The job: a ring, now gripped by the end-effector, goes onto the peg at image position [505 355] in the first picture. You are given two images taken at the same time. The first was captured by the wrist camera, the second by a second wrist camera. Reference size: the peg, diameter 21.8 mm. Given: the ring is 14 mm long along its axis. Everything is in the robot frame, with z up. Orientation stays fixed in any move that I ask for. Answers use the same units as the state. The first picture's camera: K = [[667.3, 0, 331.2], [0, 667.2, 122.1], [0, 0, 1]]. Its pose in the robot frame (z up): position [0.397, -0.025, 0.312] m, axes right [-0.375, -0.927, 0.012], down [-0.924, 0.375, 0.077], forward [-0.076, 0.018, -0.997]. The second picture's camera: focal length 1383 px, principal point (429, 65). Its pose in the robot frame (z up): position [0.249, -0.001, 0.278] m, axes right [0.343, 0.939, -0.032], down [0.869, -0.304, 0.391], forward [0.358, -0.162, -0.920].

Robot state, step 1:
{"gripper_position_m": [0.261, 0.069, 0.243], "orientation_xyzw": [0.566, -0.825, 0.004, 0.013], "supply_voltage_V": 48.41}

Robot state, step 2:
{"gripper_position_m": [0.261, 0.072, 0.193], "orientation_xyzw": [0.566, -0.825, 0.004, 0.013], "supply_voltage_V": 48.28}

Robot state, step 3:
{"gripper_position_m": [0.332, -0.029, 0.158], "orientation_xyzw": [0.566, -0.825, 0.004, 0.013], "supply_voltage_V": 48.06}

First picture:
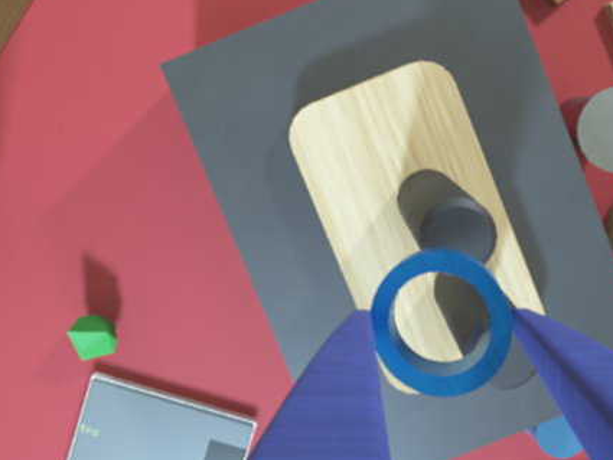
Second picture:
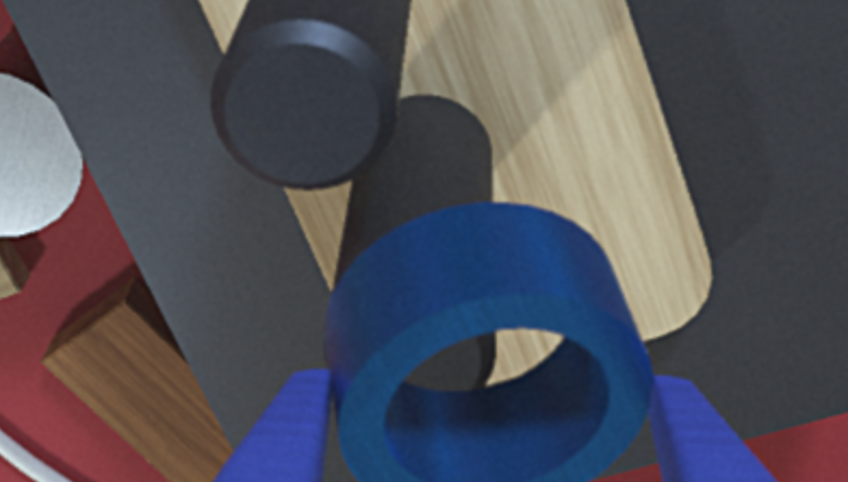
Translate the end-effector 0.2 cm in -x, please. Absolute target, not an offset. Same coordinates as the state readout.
[0.330, -0.029, 0.158]
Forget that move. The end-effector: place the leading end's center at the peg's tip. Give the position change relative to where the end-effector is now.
[-0.023, -0.012, -0.014]
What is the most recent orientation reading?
[0.566, -0.825, 0.004, 0.013]
